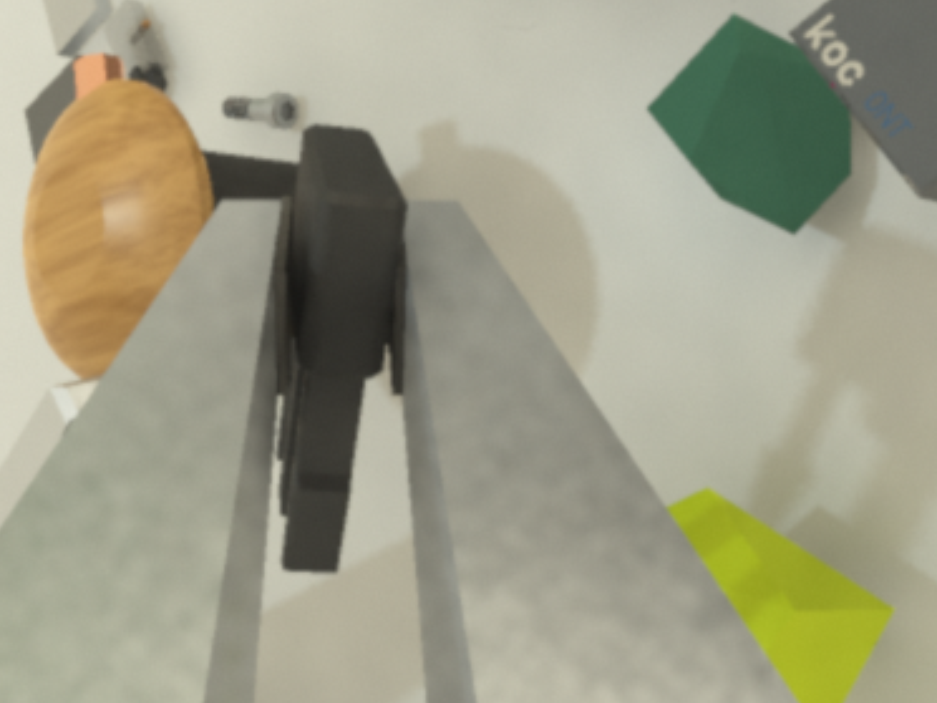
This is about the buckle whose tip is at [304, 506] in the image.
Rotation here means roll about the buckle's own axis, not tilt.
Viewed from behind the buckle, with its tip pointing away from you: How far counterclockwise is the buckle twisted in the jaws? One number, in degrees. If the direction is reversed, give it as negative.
+5

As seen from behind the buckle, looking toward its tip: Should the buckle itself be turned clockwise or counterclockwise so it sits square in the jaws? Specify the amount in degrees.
5 degrees clockwise

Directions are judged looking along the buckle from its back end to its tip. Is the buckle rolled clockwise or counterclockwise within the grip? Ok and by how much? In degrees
5 degrees counterclockwise

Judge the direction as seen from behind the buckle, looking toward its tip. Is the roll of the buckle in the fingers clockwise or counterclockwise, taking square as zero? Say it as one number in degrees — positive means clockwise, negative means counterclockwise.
-5

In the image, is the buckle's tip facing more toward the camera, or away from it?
away
